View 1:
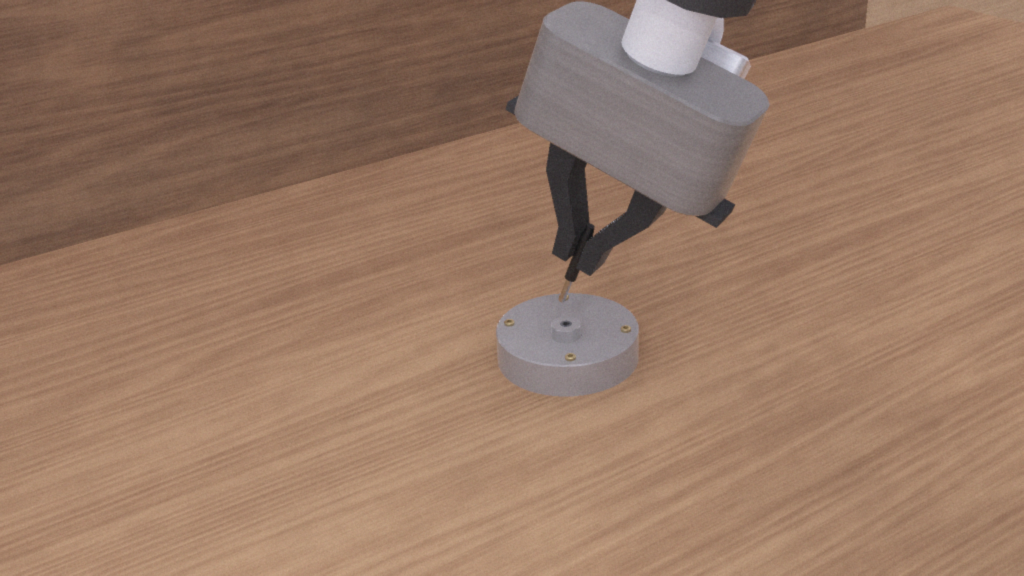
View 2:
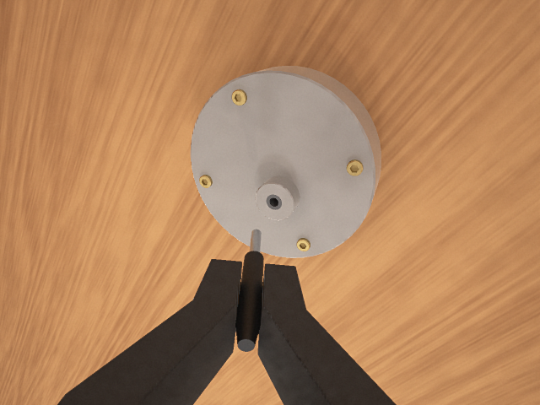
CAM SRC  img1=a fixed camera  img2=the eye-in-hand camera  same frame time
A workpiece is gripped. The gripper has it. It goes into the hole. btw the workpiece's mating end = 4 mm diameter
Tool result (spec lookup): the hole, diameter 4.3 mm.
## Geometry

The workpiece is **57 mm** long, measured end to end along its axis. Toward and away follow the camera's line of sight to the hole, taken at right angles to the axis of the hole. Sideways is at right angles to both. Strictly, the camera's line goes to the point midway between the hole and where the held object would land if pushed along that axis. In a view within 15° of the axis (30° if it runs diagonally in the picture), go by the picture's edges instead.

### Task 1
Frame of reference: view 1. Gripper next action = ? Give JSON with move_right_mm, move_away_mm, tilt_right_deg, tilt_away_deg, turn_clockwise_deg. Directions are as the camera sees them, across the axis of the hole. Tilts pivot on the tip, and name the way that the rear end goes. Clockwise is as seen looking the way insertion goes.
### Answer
{"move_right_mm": 2.4, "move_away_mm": 4.7, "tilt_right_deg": -19, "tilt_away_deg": 9, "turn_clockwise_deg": 0}
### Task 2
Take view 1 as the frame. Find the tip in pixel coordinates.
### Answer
(561, 301)
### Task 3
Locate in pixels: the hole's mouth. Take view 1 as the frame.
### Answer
(565, 323)
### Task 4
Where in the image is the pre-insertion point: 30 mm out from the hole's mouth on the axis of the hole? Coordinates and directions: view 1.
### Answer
(564, 280)
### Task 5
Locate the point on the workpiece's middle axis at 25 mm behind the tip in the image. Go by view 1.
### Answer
(573, 268)
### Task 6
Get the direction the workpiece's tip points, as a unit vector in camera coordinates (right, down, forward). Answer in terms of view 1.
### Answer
[-0.27, 0.76, 0.60]
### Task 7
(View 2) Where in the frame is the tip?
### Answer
(256, 232)
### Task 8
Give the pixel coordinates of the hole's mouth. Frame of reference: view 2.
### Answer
(274, 202)
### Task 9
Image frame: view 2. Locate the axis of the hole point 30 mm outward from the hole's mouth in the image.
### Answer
(244, 235)
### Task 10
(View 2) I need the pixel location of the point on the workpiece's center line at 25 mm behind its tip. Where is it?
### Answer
(252, 271)
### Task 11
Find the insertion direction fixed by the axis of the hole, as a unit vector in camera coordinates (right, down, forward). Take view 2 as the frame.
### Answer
[0.37, -0.41, 0.84]
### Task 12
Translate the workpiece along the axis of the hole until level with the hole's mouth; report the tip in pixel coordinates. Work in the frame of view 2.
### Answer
(273, 212)
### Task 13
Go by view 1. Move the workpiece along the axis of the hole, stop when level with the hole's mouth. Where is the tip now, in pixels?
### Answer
(562, 327)
